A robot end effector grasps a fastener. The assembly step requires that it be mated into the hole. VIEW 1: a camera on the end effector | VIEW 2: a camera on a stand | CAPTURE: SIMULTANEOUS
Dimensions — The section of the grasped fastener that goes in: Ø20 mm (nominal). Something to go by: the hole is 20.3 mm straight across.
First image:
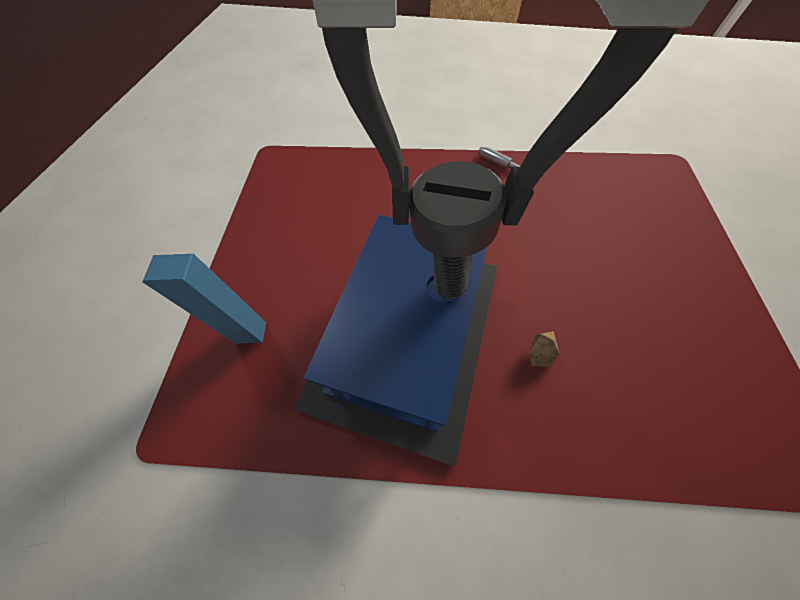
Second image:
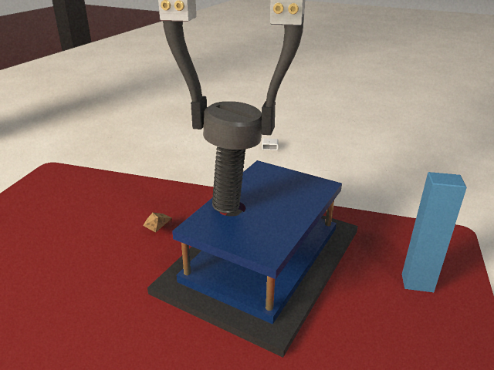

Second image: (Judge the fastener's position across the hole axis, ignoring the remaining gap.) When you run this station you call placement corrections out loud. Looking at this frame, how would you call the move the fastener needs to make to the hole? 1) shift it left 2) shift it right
2
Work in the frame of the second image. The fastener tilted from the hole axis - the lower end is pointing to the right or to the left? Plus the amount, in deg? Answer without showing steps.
left, 5°
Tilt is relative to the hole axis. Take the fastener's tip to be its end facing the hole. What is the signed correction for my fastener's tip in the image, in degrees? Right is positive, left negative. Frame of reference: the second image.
5°
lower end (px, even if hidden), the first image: (450, 284)
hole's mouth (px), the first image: (443, 287)
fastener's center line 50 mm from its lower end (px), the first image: (454, 229)
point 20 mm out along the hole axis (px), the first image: (447, 268)
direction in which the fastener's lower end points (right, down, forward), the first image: [0.12, 0.45, 0.88]
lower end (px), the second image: (225, 205)
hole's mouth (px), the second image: (231, 208)
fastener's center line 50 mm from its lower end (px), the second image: (231, 143)
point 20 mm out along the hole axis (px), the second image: (231, 184)
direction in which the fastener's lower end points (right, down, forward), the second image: [-0.10, 0.85, 0.52]
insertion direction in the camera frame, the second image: [-0.01, 0.86, 0.51]
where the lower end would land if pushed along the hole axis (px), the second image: (225, 207)
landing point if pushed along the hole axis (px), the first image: (450, 286)
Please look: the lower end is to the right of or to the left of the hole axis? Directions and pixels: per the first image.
right
